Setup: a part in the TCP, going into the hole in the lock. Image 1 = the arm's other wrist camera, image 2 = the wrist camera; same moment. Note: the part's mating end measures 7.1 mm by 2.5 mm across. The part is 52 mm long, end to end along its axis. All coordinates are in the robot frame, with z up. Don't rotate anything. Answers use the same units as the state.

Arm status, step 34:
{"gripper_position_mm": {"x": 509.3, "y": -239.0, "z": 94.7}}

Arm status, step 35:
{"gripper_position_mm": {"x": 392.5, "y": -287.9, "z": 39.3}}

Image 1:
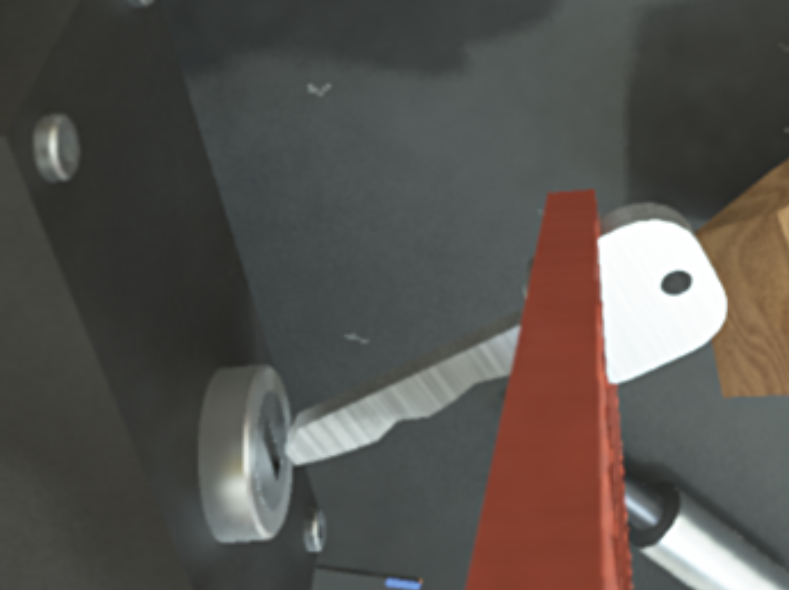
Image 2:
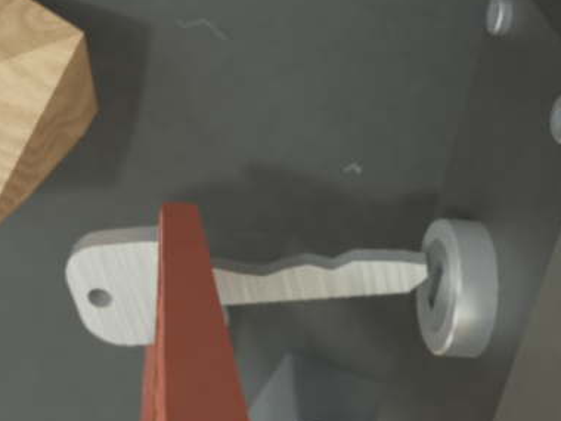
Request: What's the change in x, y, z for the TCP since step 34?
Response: {"x": -116.8, "y": -48.9, "z": -55.4}
